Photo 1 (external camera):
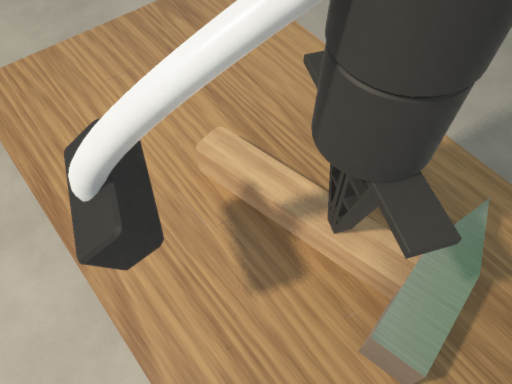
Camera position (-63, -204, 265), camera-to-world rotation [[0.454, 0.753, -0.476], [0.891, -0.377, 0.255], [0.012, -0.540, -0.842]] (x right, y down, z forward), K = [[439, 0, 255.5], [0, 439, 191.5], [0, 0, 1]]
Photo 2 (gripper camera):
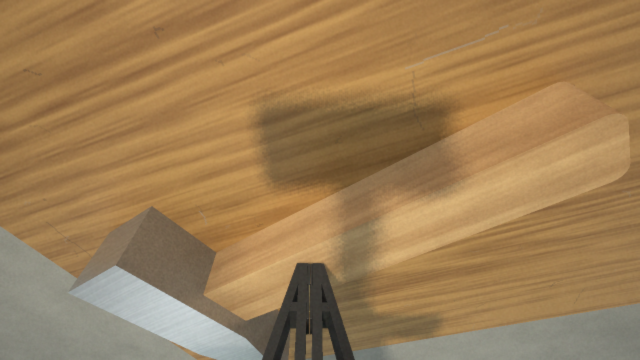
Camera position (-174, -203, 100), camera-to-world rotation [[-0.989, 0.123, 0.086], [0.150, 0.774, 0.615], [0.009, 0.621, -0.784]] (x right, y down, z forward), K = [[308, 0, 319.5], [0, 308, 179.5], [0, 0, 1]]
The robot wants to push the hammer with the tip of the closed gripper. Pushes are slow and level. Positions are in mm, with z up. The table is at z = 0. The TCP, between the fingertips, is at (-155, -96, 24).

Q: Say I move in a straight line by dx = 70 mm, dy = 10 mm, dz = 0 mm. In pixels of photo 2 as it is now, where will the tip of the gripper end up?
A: (160, 300)

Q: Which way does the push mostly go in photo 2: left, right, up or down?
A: left

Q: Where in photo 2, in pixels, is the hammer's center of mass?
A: (212, 294)

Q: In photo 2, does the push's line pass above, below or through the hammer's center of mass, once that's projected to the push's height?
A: Above it

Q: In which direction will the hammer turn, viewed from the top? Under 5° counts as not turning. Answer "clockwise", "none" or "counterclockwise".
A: counterclockwise

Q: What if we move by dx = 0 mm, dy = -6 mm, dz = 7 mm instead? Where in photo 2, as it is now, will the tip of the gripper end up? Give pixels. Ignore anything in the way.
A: (307, 280)

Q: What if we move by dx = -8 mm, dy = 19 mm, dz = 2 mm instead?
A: (334, 299)

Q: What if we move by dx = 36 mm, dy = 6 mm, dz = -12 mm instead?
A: (237, 265)

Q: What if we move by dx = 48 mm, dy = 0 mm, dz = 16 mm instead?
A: (185, 320)

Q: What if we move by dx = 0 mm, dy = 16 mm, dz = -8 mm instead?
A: (316, 277)
